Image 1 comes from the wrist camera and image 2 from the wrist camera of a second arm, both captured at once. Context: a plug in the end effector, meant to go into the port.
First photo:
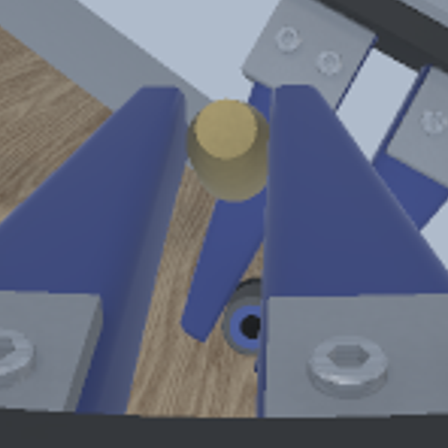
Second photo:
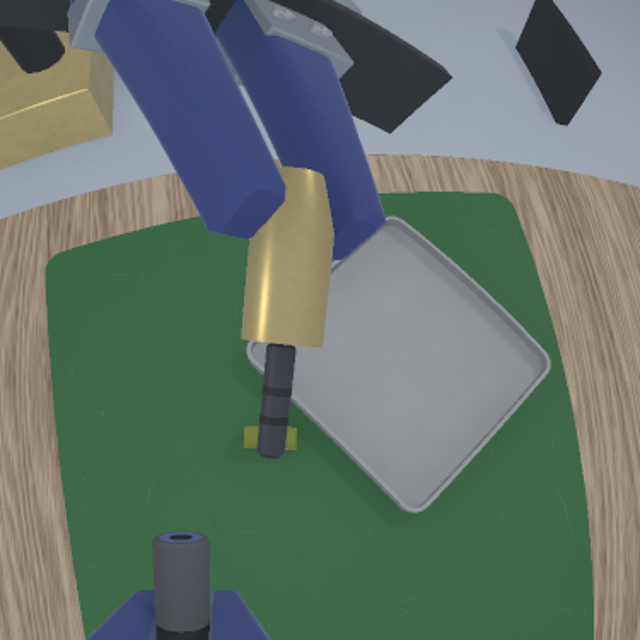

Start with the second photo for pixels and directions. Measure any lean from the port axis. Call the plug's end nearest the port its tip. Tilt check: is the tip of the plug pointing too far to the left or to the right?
left
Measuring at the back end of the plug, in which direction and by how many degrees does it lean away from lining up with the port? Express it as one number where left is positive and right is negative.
-4°
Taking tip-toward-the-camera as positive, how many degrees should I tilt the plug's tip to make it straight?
10 degrees
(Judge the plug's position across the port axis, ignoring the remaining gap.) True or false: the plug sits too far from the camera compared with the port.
False
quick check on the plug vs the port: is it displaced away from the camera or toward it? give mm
toward the camera, 20.0 mm
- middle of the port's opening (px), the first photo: (252, 327)
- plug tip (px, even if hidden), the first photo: (238, 180)
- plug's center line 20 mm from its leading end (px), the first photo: (232, 154)
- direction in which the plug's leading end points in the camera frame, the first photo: [-0.02, 0.30, 0.95]
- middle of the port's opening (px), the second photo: (180, 537)
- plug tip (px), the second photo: (270, 456)
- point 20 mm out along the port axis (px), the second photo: (179, 416)
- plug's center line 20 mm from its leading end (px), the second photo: (286, 292)
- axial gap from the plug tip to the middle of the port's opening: 15.4 mm
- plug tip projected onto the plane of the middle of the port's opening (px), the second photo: (267, 575)
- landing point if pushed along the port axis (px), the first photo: (243, 177)
